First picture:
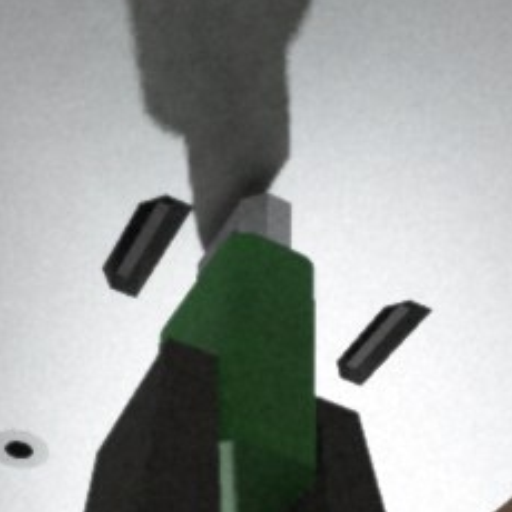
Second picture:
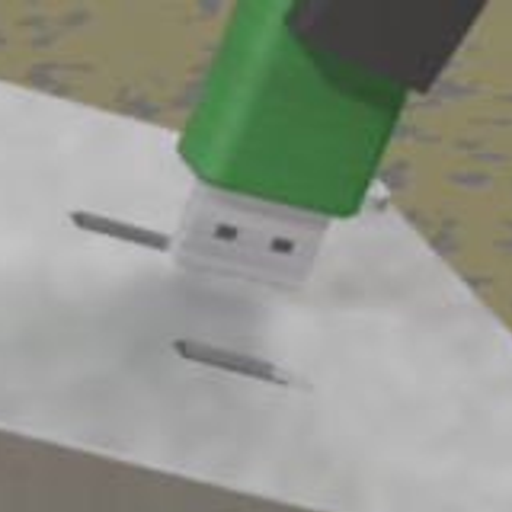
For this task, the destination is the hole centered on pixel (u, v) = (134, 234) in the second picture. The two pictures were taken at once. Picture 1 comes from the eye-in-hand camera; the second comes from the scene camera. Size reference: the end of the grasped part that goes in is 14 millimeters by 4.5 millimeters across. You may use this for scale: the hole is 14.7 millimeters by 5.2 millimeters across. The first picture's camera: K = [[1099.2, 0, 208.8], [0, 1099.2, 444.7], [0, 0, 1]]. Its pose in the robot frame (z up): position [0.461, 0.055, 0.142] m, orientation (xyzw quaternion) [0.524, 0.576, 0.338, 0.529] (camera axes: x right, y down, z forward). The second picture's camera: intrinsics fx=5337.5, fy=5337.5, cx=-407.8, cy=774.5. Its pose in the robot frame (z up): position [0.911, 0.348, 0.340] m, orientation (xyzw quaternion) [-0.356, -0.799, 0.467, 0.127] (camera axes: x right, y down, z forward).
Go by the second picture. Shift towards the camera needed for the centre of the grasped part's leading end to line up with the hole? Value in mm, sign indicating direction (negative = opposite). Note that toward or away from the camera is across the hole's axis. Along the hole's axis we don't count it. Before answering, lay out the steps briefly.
The second picture: tip at [229, 269], hole at [134, 234]
The first picture: tip at [238, 239], hole at [142, 245]
Let g be the gap along the axis, d the offset away from the second picture's camera, and s the offset to the right in the second picture
s ≈ 9.9 mm
In the second picture it looks 0.7 mm out along the axis: 0.96 g + 0.27 d = 0.7
In the first picture it looks -1.9 mm out along the axis: 0.65 g - 0.56 d - 0.51 s = -1.9
Solving: g = 1.7 mm, d = -3.6 mm
Answer: -3.6

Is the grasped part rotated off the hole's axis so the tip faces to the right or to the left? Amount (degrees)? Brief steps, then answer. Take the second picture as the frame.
Tip at [229, 269]
20 mm back along its center line: [307, 82]
If it were straight, that would be at [314, 84]
The difference has a component of 6.9 px to the left
At about 10.45 px/mm, that's 6.9 / 10.45 = 0.7 mm
Its tail end leans asin(0.7 / 20) = 2° that way, so its tip points to the right
Answer: 2° right

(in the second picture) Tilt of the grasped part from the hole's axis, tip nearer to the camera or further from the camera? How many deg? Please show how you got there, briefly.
If it were straight, the grasped part would be seen about 75° from end-on
It's seen about 74° from end-on
Its tail end leans 75 - 74 = 1° nearer to the camera, so its tip points further from the camera
Answer: 1° further
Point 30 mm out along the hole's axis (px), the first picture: [116, 466]
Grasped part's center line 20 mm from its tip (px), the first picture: [229, 385]
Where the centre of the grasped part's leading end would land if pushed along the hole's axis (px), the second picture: [222, 284]
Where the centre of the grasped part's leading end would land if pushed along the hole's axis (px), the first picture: [238, 228]
